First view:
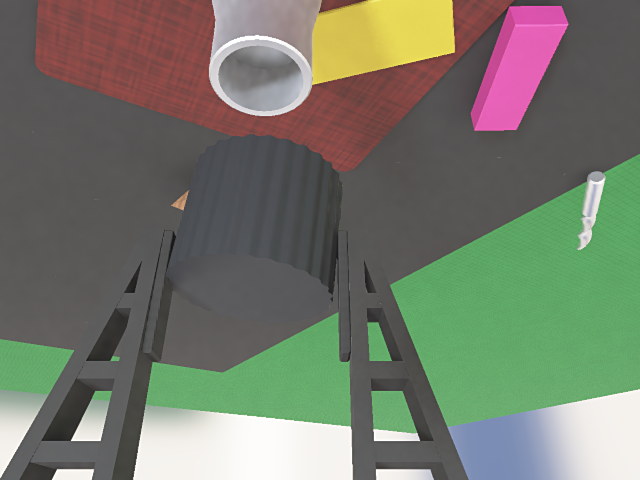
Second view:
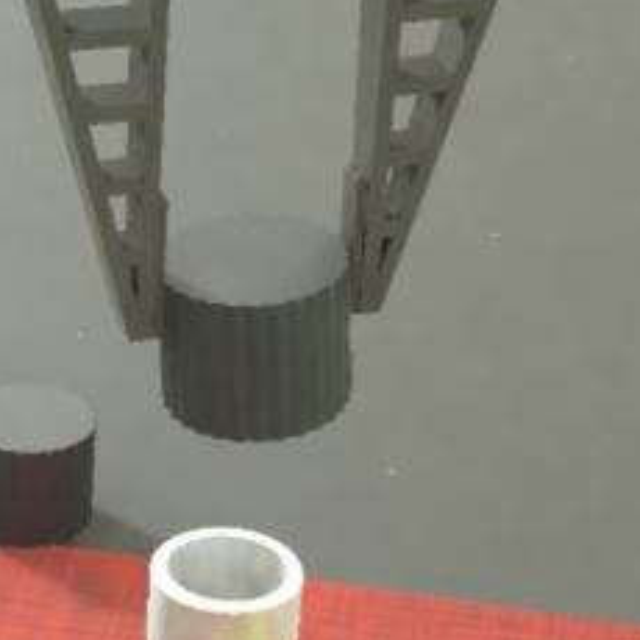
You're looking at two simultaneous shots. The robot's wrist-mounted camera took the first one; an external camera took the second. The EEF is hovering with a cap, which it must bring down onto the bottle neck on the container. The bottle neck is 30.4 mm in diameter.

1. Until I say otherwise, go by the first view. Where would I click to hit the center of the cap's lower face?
(269, 184)
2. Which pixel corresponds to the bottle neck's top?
(261, 80)
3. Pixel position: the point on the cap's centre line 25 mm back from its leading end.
(253, 273)
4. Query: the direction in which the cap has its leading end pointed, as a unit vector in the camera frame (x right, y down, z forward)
[0.09, -0.87, 0.49]
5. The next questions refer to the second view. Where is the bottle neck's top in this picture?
(227, 567)
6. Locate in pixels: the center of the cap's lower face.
(256, 391)
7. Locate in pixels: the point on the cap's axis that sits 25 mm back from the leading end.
(252, 280)
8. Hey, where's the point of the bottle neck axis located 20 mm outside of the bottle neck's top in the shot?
(234, 482)
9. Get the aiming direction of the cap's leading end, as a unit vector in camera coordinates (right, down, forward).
[0.03, 0.86, 0.52]
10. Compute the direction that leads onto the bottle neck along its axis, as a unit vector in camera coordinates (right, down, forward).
[-0.07, 0.87, 0.48]
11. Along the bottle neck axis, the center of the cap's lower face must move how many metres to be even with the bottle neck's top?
0.039 m
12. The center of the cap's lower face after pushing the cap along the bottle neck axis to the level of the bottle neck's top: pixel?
(243, 559)
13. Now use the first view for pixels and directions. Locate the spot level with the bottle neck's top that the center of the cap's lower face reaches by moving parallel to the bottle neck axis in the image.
(274, 75)
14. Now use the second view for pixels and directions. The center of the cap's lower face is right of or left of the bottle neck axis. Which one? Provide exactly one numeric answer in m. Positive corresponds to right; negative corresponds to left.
+0.003
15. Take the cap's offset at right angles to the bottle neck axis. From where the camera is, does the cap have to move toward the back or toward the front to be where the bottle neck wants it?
front
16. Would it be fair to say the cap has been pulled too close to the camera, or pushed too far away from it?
pushed
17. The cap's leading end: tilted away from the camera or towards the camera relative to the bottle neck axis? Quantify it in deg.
away, 2 degrees
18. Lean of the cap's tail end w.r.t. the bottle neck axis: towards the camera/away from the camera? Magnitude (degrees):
towards, 2 degrees
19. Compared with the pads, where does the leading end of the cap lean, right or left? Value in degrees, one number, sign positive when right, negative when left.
+5
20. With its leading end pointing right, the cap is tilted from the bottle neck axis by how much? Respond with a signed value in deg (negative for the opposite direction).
+6
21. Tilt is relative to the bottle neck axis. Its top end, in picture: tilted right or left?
left
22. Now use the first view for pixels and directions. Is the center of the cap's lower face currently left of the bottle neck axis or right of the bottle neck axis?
right
